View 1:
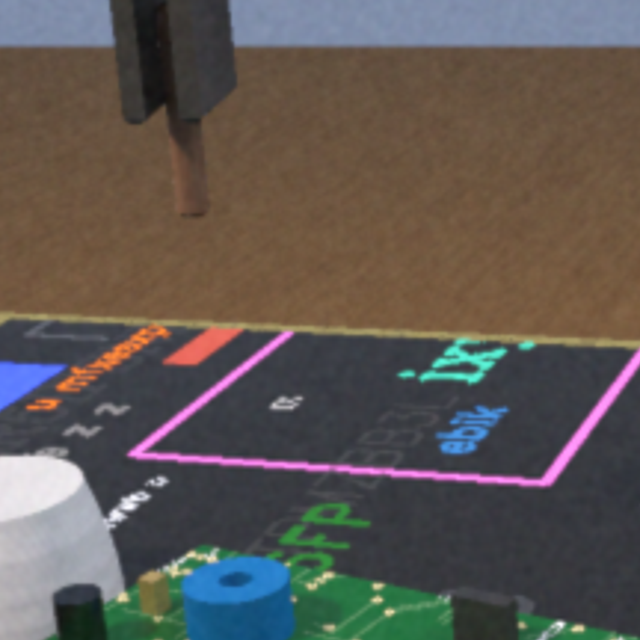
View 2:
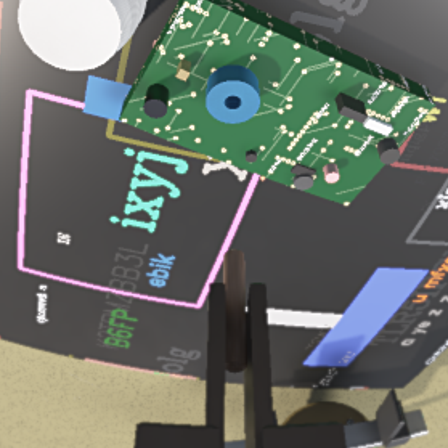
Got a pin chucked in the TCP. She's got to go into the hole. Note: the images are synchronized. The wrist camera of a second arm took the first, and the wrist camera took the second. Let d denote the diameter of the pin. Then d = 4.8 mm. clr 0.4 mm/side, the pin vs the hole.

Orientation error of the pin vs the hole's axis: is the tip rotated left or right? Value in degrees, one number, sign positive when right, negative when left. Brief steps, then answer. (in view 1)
Tip at x=194, y=215
10 mm back along its center line: x=187, y=148
If it were straight, that would be at x=186, y=148
The difference has a component of 0.3 px right
At about 6.98 px/mm, that's 0.3 / 6.98 = 0.0 mm
Its tail end leans asin(0.0 / 10) = 0° that way
Answer: 0

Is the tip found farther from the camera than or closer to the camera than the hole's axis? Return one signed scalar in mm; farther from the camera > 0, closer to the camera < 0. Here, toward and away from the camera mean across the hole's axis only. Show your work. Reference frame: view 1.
View 1: tip at x=194, y=215, hole at x=235, y=579
View 2: tip at x=233, y=253, hole at x=232, y=102
Let g be the gap along the axis, d the offset away from view 1's camera, and s the offset to the right in view 1
s ≈ -0.2 mm
In view 1 it looks 53.6 mm out along the axis: 0.91 g + 0.41 d = 53.6
In view 2 it looks 35.8 mm out along the axis: 0.6 g - 0.78 d - 0.16 s = 35.8
Solving: g = 59.1 mm, d = -0.4 mm
Answer: -0.4

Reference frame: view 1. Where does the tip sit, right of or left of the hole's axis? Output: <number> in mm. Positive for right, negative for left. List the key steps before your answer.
Tip at x=194, y=215, hole at x=235, y=579
Gap along the axis ≈ 59.0 mm
Pushed straight in, it lands at x=234, y=580
Its miss has a component of 1.3 px left
Scale that way ≈ 6.46 px/mm
Offset = 1.3 / 6.46 = 0.2 mm
Answer: -0.2

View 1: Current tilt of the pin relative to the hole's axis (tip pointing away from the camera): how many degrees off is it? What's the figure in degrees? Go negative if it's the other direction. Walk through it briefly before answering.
Tip at x=194, y=215
10 mm back along its center line: x=187, y=148
If it were straight, that would be at x=186, y=148
The difference has a component of 0.0 px closer to the camera
At about 1.45 px/mm, that's 0.0 / 1.45 = 0.0 mm
Its tail end leans asin(0.0 / 10) = 0° that way
Answer: 0

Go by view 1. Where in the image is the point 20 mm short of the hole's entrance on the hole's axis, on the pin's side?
x=222, y=461

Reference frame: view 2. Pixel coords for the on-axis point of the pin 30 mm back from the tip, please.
x=235, y=365

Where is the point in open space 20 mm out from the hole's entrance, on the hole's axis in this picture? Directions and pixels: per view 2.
x=233, y=144

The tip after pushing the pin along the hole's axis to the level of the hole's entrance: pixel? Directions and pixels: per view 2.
x=232, y=103
